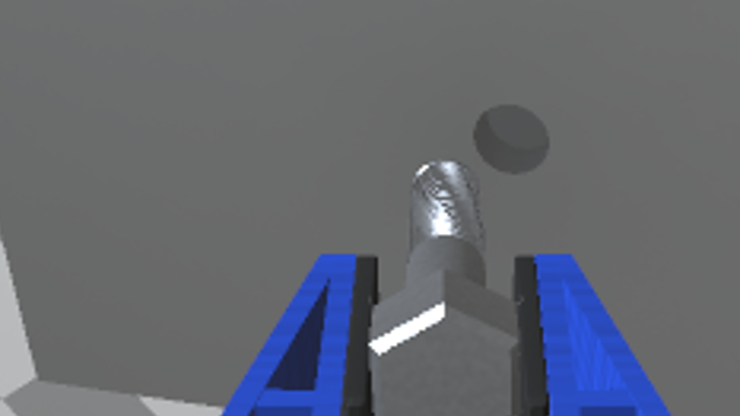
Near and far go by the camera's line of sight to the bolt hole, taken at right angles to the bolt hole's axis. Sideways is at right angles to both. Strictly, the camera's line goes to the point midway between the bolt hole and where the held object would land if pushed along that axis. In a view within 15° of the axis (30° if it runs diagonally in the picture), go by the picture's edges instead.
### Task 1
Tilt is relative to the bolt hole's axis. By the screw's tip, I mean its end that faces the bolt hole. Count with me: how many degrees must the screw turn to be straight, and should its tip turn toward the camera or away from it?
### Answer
13 degrees, toward the camera.

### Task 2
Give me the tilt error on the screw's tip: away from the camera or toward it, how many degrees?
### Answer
Away from the camera, 13°

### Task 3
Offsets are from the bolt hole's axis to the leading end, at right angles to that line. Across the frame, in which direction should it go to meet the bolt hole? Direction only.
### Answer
right

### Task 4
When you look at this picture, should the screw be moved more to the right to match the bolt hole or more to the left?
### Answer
right

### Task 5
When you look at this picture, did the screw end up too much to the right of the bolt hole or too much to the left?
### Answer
left

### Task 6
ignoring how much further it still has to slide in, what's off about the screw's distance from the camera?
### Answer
it's too far

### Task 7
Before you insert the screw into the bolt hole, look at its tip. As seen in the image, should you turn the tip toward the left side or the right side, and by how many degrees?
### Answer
The right side, 10 degrees

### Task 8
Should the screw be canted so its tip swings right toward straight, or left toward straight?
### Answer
Right

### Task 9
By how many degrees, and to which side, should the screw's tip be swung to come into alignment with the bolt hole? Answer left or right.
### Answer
10 degrees, right
